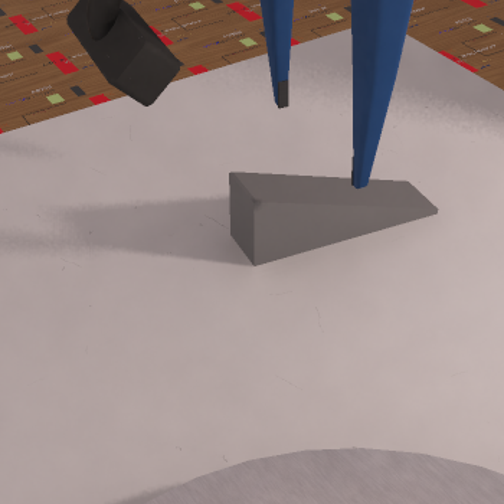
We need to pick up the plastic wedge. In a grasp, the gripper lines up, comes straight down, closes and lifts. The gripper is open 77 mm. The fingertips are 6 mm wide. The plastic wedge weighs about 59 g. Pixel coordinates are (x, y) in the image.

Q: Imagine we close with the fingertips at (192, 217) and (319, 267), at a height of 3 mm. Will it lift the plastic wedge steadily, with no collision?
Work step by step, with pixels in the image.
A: Way in: clear.
The fingers overlap it by 35 mm from their tips.
They meet a corner or a slope.
That's too steep for friction to hold.
Answer: No.
